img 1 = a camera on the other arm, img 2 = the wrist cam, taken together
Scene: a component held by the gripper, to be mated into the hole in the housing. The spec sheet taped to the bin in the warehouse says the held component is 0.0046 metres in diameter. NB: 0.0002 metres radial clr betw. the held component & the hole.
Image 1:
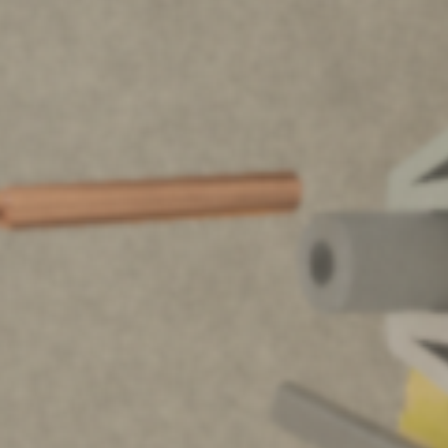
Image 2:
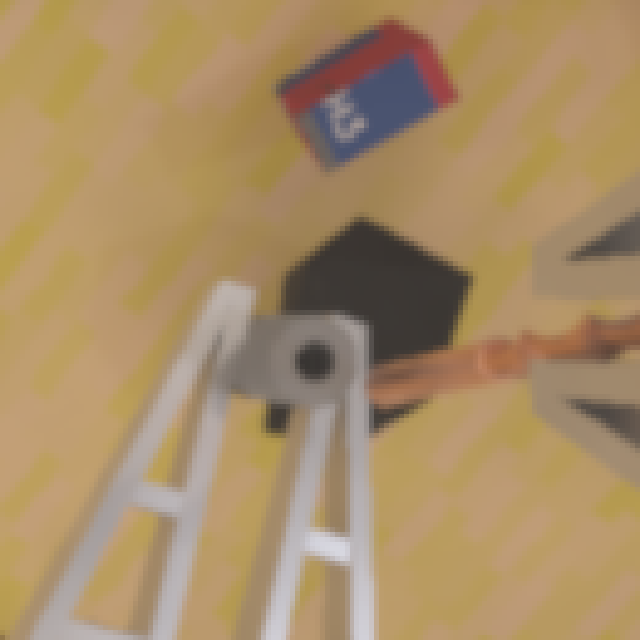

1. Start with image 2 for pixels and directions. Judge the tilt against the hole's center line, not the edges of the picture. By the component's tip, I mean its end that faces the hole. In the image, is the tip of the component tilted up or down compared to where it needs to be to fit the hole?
down
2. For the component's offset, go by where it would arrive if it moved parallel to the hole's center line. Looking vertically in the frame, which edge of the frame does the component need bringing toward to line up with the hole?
The top edge
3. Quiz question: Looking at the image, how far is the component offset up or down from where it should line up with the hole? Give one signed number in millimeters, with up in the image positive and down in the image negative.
-2.3 mm
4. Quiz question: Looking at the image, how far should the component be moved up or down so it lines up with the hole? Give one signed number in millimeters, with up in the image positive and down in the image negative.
+2.3 mm
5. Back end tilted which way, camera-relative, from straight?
Toward the camera.
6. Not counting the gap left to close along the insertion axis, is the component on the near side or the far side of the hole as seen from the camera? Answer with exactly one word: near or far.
far
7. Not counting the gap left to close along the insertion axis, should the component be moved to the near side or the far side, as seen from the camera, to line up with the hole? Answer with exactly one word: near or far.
near
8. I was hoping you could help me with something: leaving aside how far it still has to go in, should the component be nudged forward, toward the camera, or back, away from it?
forward
